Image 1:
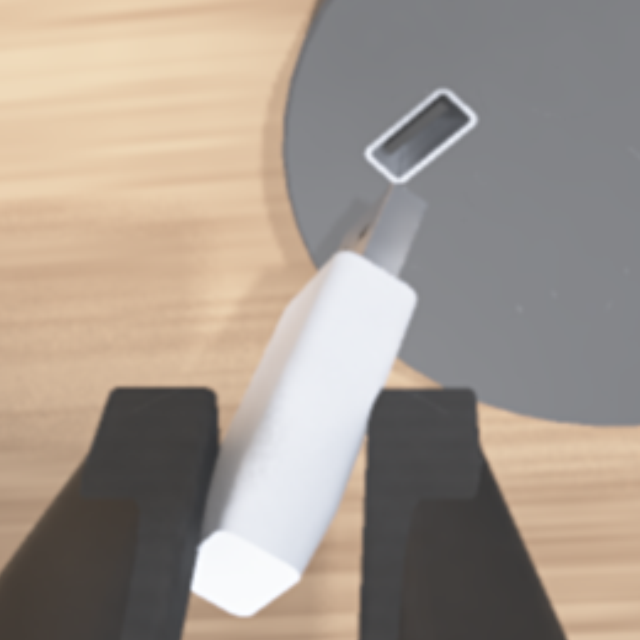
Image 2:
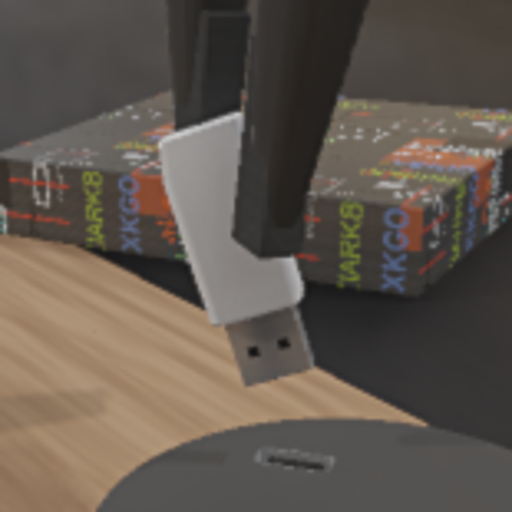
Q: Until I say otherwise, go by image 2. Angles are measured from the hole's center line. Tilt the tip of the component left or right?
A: Left
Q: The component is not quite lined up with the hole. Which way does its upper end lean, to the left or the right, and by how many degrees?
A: To the left, 18°
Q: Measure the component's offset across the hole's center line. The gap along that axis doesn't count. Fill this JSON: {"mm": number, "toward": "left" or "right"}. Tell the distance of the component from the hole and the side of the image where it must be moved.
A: {"mm": 2.7, "toward": "right"}
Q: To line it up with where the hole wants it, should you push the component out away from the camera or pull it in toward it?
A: Pull in
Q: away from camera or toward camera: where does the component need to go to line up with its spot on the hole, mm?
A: toward camera, 1.6 mm
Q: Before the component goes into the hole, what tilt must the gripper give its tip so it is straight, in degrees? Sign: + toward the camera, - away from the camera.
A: -5°
